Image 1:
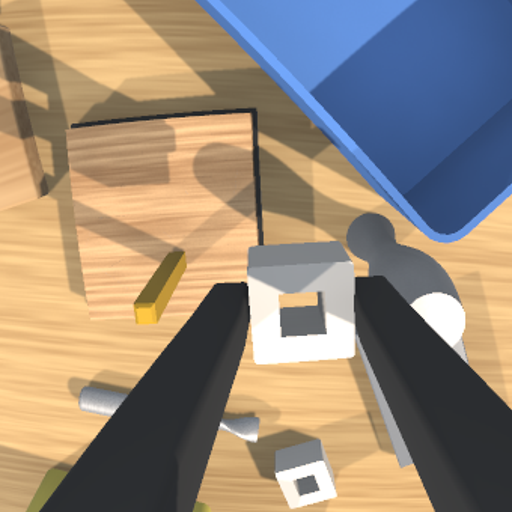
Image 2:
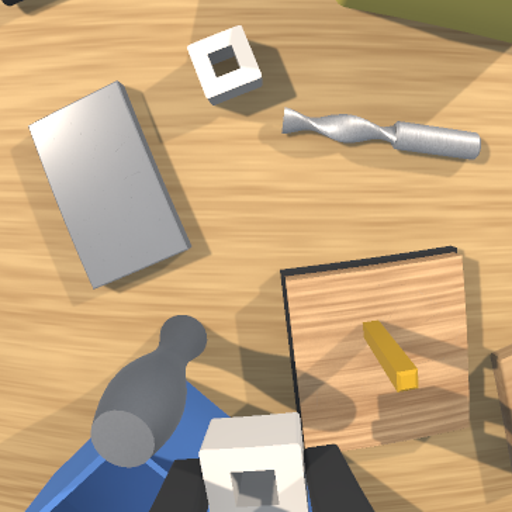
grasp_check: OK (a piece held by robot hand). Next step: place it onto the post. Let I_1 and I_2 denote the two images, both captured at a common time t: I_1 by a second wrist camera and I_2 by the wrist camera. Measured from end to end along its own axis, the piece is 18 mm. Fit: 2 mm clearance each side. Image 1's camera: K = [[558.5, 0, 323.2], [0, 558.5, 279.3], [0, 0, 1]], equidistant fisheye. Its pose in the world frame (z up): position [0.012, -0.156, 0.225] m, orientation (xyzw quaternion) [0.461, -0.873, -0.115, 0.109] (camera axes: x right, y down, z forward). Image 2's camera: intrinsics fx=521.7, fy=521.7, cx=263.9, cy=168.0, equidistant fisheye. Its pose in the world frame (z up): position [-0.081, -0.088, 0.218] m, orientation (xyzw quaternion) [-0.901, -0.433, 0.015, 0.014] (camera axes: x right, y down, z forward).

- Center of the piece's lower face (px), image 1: [296, 287]
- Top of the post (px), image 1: [144, 315]
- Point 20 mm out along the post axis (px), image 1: [127, 343]
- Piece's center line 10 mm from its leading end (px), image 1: [299, 301]
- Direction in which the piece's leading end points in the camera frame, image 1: [-0.12, -0.31, 0.94]
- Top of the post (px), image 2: [408, 381]
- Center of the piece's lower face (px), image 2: [259, 453]
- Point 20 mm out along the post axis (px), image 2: [427, 409]
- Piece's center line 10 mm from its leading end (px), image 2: [257, 471]
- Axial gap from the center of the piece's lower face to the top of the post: 12 mm
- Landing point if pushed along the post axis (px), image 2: [260, 433]
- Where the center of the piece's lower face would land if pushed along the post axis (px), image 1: [295, 273]

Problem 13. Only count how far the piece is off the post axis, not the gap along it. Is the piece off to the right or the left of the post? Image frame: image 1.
It's off to the right.

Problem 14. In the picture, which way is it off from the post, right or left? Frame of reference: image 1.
right

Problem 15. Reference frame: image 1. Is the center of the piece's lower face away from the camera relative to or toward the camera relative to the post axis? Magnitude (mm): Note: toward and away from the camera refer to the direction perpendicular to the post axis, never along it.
25 mm toward
